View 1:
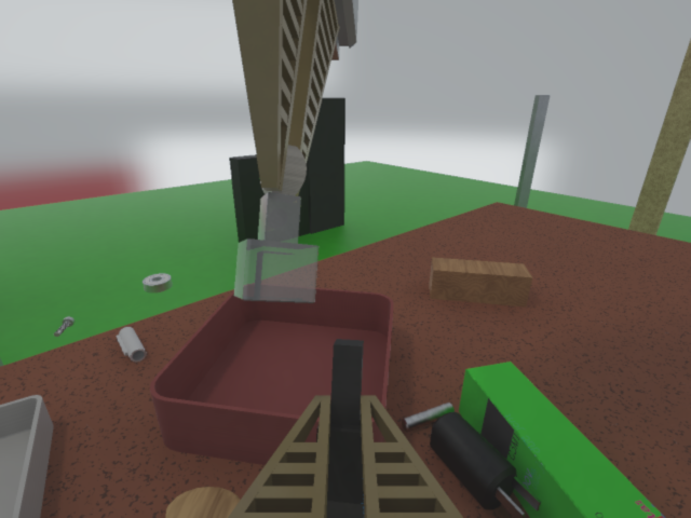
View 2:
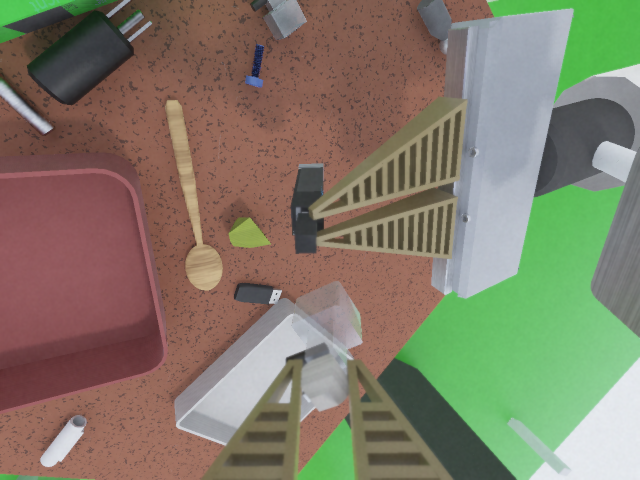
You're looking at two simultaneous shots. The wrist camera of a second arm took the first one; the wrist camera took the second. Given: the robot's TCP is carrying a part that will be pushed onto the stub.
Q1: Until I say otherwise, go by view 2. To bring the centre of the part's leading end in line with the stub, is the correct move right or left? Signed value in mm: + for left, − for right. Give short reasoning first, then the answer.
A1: Leading end at (328, 307), stub at (305, 244)
Gap along the axis ≈ 12.2 mm
Pushed straight on, it lands at (327, 288)
Its miss has a component of 23.3 px right
Scale that way ≈ 2.49 px/mm
Offset = 23.3 / 2.49 = 9.4 mm
Answer: 9.4
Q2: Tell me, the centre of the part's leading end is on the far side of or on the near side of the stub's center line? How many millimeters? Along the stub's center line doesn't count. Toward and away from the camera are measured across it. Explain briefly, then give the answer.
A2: View 2: leading end at (328, 307), stub at (305, 244)
View 1: leading end at (272, 299), stub at (349, 342)
Let g be the gap along the axis, d the offset away from view 2's camera, and s the offset to the right in view 2
s ≈ 9.3 mm
In view 2 it looks 23.1 mm out along the axis: 0.47 g + 0.88 d - 0.07 s = 23.1
In view 1 it looks 10.5 mm out along the axis: 0.98 g + 0.02 d - 0.2 s = 10.5
Solving: g = 12.2 mm, d = 20.5 mm
Answer: far side, 20.5 mm
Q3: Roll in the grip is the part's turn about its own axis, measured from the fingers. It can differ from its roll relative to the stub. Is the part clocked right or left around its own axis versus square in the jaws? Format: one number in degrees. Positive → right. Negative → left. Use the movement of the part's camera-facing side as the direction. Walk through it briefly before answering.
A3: Across its leading end, its midline runs from (307, 315) to (350, 297)
Square in the fingers, that would run from (304, 306) to (352, 307)
So it's rolled about 29° left
Answer: -29
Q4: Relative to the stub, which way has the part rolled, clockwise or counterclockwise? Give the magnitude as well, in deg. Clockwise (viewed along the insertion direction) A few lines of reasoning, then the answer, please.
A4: Across its leading end, its midline runs from (307, 315) to (350, 297)
Matched to the stub, that would run from (304, 306) to (352, 307)
So it's rolled about 29° counterclockwise
Answer: counterclockwise, 29°
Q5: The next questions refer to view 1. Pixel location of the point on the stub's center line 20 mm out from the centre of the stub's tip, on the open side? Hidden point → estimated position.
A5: (352, 273)
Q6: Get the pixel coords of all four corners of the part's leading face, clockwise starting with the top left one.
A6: (233, 295), (296, 298), (316, 303), (243, 300)
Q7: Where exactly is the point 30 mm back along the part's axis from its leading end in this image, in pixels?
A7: (281, 191)
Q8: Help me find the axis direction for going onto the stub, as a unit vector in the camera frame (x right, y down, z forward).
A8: [-0.05, 1.00, -0.01]
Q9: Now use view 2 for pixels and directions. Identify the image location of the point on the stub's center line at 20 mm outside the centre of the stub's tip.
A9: (303, 272)
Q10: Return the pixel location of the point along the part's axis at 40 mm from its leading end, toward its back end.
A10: (324, 394)
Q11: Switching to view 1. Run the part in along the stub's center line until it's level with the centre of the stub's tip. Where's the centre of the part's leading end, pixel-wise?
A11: (270, 344)
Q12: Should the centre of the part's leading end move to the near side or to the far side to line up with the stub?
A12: far side
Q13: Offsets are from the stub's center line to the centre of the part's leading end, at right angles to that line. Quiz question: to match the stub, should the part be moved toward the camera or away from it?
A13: Away from it
